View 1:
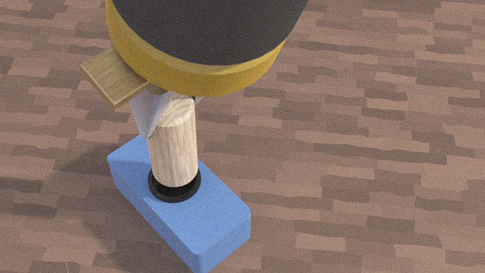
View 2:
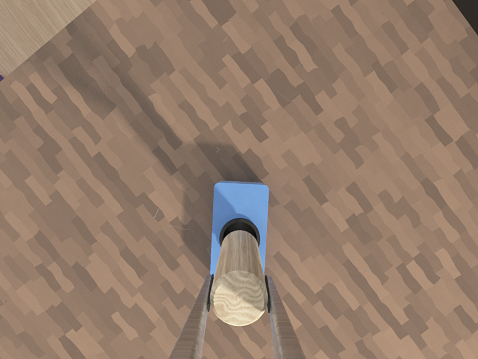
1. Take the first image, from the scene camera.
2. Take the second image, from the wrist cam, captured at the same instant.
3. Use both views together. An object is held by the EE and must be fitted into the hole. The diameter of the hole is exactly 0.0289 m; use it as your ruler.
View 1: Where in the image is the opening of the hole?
(174, 177)
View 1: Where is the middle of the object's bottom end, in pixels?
(175, 169)
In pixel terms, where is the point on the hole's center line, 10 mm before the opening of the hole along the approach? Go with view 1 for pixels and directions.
(172, 168)
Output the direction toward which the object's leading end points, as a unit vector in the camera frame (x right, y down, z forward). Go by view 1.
[-0.03, 0.58, 0.81]
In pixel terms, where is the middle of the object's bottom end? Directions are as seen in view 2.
(239, 247)
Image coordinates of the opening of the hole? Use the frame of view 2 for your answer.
(239, 239)
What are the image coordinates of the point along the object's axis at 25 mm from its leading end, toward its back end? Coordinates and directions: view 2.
(239, 262)
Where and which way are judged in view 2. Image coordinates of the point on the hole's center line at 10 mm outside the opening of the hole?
(239, 243)
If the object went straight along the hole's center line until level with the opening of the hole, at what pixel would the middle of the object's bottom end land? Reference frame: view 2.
(239, 242)
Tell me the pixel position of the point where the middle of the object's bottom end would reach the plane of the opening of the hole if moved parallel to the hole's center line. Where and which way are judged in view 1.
(176, 179)
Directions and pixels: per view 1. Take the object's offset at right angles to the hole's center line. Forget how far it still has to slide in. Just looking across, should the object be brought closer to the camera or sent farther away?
farther away
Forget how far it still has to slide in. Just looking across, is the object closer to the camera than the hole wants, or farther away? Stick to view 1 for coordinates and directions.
closer
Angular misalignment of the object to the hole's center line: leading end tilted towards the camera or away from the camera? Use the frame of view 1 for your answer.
Away
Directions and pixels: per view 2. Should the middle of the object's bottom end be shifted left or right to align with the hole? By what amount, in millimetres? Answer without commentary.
0.2 mm left
